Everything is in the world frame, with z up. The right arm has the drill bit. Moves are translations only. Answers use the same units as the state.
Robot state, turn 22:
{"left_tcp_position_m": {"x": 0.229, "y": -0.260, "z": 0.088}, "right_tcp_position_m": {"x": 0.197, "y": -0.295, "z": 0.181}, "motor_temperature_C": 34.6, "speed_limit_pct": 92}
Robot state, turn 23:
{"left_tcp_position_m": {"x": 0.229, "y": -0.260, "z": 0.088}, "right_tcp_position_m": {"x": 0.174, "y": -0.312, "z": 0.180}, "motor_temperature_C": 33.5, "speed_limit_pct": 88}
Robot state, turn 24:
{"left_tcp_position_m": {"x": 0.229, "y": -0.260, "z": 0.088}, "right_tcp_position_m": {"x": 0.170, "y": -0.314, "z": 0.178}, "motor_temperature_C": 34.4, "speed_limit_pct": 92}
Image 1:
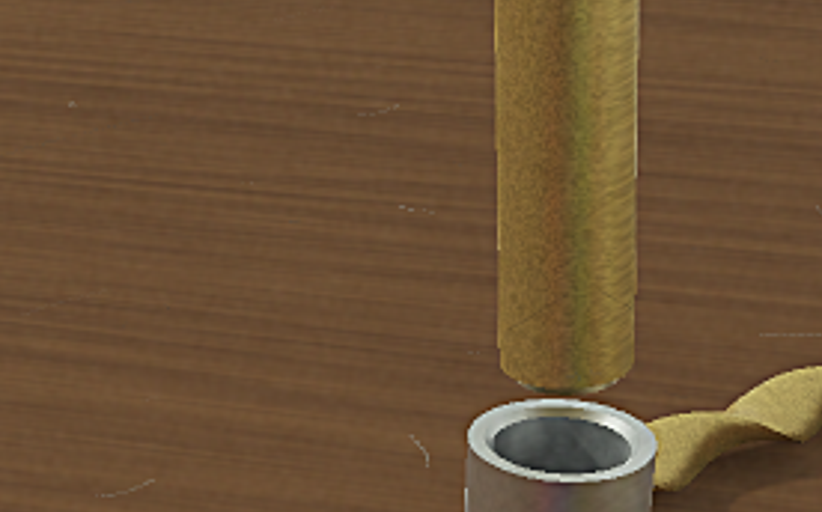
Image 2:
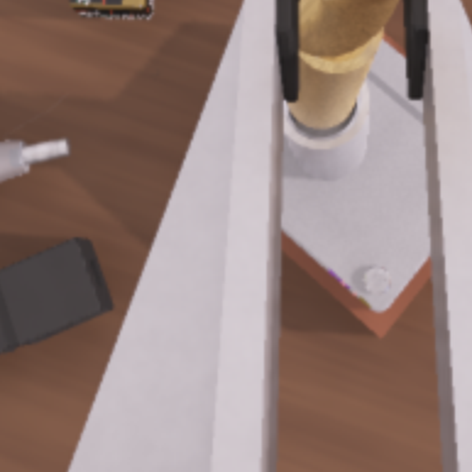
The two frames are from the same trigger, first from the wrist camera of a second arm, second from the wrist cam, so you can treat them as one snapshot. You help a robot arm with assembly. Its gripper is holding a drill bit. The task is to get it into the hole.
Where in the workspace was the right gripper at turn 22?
{"x": 0.197, "y": -0.295, "z": 0.181}
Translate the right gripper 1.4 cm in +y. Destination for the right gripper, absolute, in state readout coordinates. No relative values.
{"x": 0.170, "y": -0.300, "z": 0.178}
